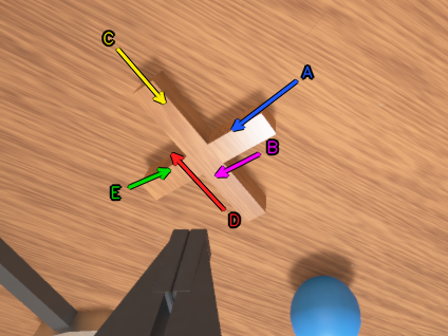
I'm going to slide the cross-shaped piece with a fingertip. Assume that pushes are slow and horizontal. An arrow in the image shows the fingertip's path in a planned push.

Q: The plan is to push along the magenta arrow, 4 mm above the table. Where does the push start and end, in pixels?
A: From (258, 154) to (217, 175)

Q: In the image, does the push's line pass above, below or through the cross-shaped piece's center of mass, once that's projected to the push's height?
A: Below it

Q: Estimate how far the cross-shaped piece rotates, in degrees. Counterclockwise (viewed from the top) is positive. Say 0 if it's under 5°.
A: -24
